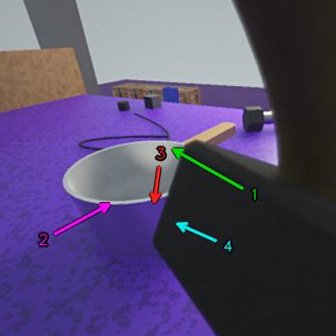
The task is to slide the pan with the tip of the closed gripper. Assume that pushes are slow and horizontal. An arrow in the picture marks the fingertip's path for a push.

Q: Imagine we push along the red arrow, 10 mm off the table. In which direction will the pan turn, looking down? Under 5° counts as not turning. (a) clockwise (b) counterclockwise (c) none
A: c
